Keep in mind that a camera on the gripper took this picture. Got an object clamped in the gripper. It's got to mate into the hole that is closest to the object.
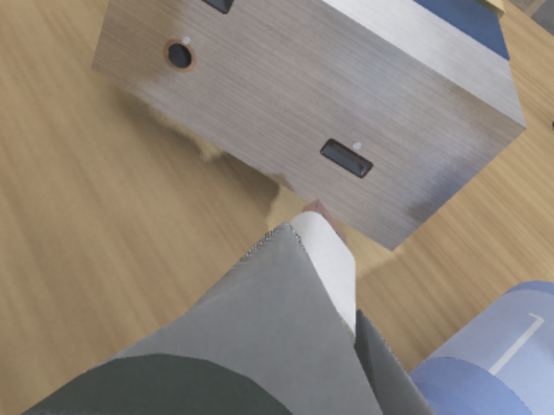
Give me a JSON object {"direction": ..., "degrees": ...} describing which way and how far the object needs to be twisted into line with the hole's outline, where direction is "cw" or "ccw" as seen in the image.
{"direction": "ccw", "degrees": 22}
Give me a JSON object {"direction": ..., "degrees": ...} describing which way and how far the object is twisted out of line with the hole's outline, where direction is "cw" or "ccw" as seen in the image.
{"direction": "cw", "degrees": 22}
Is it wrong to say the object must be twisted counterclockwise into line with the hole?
No
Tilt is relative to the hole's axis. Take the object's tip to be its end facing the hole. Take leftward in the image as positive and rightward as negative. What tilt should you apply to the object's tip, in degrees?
-4°
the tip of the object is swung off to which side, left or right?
left
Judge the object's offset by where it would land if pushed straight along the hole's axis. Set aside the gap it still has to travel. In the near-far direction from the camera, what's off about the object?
It's too far from the camera.
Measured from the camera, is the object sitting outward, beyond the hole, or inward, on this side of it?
Outward
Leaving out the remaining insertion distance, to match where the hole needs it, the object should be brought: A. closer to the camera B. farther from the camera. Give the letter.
A
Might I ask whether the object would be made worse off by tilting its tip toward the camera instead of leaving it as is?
No
